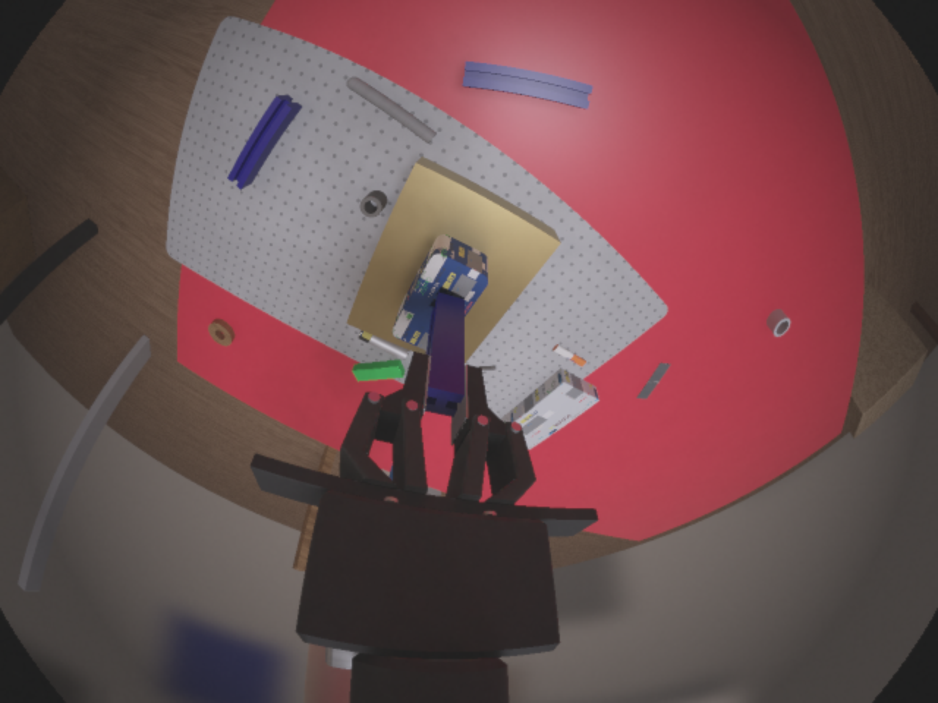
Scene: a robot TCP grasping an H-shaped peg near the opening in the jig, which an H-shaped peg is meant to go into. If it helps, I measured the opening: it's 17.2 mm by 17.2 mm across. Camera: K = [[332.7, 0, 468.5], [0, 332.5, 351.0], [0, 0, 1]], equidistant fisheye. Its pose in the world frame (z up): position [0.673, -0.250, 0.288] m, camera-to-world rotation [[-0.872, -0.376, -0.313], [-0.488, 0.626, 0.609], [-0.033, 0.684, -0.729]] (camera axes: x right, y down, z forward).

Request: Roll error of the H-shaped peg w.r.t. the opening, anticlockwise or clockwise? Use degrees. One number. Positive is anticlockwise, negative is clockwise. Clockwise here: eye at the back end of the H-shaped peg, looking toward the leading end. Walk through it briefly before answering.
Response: Across its leading end, its midline runs from (434, 303) to (460, 310)
Matched to the opening, that would run from (435, 301) to (459, 311)
So it's rolled about 10° anticlockwise
Final answer: 10
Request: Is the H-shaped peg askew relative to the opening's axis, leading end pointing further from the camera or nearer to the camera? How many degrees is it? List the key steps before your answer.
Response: If it were straight, the H-shaped peg would be seen about 36° from end-on
It's seen about 33° from end-on
Its back end leans 36 - 33 = 3° nearer to the camera, so its leading end points further from the camera
Final answer: 3° further
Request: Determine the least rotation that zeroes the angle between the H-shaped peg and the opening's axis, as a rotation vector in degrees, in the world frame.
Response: [-3, 1, 0]
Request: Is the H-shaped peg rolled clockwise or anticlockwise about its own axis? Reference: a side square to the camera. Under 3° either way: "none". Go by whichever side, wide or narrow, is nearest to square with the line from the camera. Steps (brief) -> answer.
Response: Across its leading end, its midline runs from (434, 303) to (460, 310)
Square to the camera, that would run from (434, 305) to (460, 307)
So it's rolled about 13° clockwise
Final answer: Clockwise
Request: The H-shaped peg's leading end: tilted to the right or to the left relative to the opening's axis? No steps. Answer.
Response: Left
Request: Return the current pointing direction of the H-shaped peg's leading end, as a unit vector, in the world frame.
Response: [0.02, 0.06, -1.00]
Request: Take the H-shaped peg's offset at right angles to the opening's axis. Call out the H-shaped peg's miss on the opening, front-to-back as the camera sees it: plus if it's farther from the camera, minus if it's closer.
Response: -5.1 mm
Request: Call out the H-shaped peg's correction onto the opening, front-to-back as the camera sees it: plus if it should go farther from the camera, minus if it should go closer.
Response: +5.1 mm
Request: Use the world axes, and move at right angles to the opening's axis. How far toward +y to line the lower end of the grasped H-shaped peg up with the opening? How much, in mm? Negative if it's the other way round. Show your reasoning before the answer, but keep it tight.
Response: Move to the right ≈ -0.6 mm, along [-0.94, -0.35, 0.00]
Move further from the camera ≈ 5.1 mm, along [-0.35, 0.94, 0.00]
y: -0.6 × -0.35 + 5.1 × 0.94 = 5.0 mm
Final answer: 5.0
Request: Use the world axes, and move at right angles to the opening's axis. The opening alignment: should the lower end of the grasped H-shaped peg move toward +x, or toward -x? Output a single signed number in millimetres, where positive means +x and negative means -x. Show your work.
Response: Move to the right ≈ -0.6 mm, along [-0.94, -0.35, 0.00]
Move further from the camera ≈ 5.1 mm, along [-0.35, 0.94, 0.00]
x: -0.6 × -0.94 + 5.1 × -0.35 = -1.2 mm
Final answer: -1.2
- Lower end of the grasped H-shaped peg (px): (447, 306)
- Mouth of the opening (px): (447, 302)
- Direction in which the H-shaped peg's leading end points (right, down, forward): [-0.01, -0.65, 0.76]
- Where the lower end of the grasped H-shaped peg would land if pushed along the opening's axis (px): (449, 296)
